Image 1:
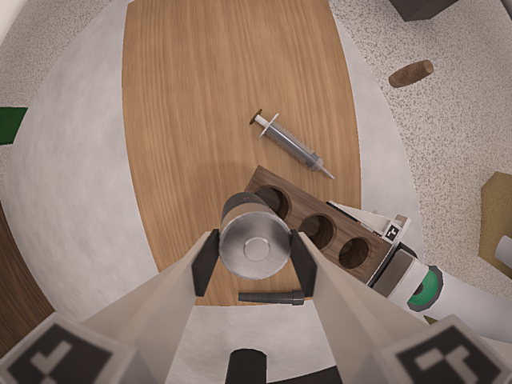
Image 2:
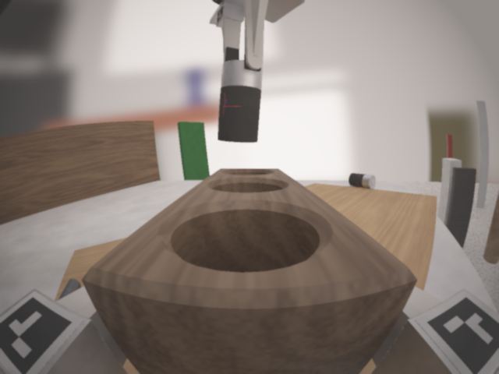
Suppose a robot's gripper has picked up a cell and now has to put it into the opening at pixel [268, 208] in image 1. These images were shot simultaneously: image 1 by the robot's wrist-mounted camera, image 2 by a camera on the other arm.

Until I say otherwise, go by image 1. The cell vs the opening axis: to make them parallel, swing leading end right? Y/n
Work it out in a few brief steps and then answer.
Leading end at x=244, y=214
50 mm back along its center line: x=256, y=248
If it were straight, that would be at x=237, y=249
The difference has a component of 19.1 px right
At about 2.93 px/mm, that's 19.1 / 2.93 = 6.5 mm
Its tail end leans asin(6.5 / 50) = 7° that way, so its leading end points left
Answer: Yes

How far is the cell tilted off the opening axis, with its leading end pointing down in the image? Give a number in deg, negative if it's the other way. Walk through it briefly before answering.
Leading end at x=244, y=214
50 mm back along its center line: x=256, y=248
If it were straight, that would be at x=237, y=249
The difference has a component of 0.8 px up in the image
At about 2.64 px/mm, that's 0.8 / 2.64 = 0.3 mm
Its tail end leans asin(0.3 / 50) = 0° that way
Answer: 0
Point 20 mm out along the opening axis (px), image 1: x=271, y=216
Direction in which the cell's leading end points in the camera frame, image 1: [-0.14, -0.13, 0.98]
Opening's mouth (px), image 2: x=248, y=171
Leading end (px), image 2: x=237, y=141
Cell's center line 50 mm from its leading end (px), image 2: x=242, y=65
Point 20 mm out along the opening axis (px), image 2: x=248, y=136
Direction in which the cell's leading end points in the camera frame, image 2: [-0.07, 0.95, 0.30]
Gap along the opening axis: 18.2 mm
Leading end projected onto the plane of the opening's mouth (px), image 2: x=237, y=169
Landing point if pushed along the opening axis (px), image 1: x=245, y=207

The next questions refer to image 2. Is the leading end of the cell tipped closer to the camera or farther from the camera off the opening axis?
Farther
